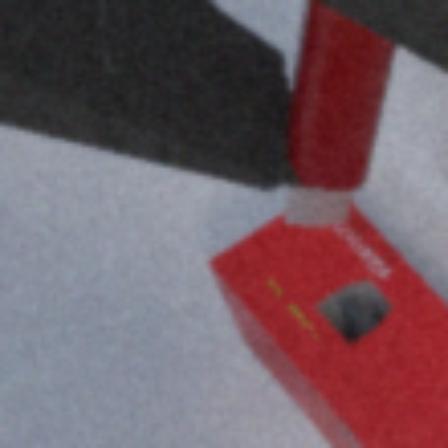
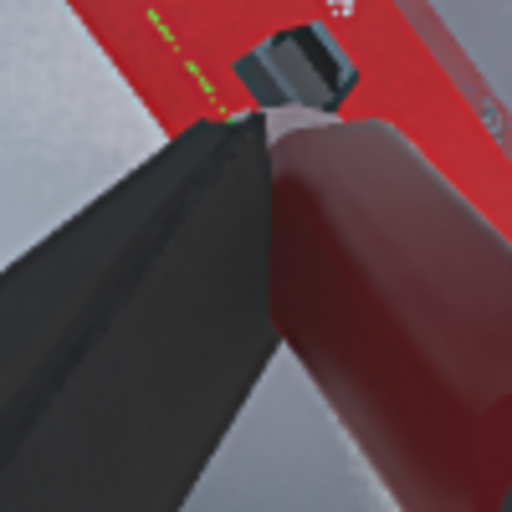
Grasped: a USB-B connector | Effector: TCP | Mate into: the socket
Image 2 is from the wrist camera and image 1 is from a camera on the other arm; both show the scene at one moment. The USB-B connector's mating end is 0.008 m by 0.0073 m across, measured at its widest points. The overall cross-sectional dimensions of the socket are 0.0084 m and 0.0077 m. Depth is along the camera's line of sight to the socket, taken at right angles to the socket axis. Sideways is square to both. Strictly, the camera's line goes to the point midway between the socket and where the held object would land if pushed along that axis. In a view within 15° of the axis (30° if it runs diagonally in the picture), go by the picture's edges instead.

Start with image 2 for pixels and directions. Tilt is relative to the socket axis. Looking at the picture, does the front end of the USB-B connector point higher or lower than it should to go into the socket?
higher

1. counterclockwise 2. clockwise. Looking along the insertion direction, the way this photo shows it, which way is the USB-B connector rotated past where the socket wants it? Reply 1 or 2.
2

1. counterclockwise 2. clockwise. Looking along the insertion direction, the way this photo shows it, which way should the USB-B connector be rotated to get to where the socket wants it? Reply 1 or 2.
1

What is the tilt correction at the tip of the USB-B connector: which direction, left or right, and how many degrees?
Right, 18°

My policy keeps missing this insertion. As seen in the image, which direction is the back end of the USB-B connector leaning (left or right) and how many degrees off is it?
Right, 18 degrees
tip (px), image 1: [317, 199]
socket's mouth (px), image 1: [356, 309]
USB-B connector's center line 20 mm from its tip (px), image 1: [334, 108]
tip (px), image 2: [282, 158]
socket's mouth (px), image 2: [300, 77]
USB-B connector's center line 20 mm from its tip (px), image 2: [361, 253]
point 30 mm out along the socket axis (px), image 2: [268, 167]
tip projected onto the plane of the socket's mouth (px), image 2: [307, 85]
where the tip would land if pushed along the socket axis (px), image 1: [360, 313]
